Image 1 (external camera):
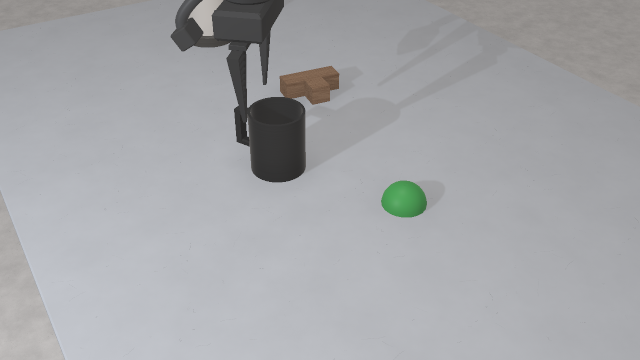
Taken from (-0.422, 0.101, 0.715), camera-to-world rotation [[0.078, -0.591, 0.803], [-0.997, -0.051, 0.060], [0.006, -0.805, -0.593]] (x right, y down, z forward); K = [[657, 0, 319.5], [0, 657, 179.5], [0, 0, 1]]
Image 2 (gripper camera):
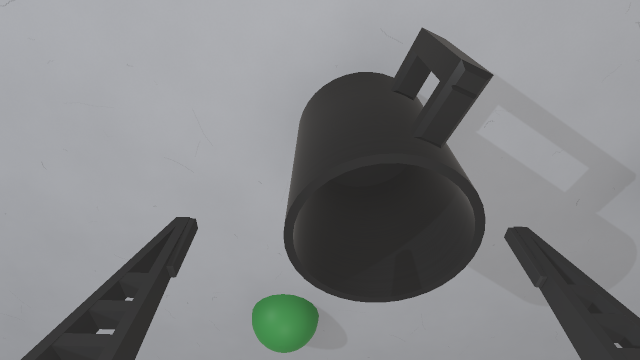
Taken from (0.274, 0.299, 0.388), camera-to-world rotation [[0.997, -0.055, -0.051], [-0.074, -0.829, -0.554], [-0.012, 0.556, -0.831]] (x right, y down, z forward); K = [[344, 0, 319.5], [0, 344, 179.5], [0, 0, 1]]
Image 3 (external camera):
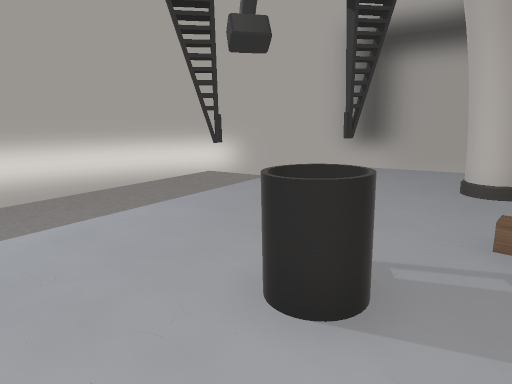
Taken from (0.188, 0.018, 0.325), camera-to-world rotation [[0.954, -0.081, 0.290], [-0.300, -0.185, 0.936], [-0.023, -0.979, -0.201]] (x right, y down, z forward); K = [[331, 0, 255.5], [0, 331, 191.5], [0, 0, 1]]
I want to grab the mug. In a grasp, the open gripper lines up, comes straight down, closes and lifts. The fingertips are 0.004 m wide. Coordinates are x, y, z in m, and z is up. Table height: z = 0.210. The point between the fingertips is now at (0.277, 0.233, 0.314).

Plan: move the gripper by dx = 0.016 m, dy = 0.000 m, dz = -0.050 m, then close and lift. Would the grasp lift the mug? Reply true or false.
true
